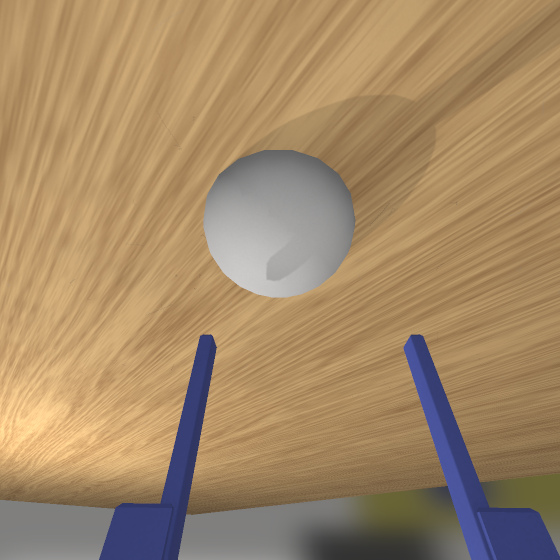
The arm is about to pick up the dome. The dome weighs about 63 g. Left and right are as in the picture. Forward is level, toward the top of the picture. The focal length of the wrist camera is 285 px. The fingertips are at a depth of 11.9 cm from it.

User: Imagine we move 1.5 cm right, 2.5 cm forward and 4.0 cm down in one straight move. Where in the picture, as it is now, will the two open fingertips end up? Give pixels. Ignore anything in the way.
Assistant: [253, 231] and [430, 230]

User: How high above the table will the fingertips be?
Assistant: 1.5 cm

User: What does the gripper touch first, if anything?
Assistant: The dome

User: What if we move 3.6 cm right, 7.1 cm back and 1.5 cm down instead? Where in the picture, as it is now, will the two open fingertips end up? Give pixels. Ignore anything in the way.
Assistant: [294, 378] and [419, 378]

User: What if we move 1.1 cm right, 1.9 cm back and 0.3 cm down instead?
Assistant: [247, 354] and [414, 355]

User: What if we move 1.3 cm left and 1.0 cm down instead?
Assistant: [190, 319] and [369, 319]

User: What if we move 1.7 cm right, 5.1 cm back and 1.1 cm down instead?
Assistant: [263, 370] and [401, 371]

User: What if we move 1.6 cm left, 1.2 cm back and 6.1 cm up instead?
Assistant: [137, 536] and [399, 540]

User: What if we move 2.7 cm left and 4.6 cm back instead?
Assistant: [179, 384] and [327, 385]

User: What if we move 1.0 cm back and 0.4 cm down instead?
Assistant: [220, 343] and [395, 343]
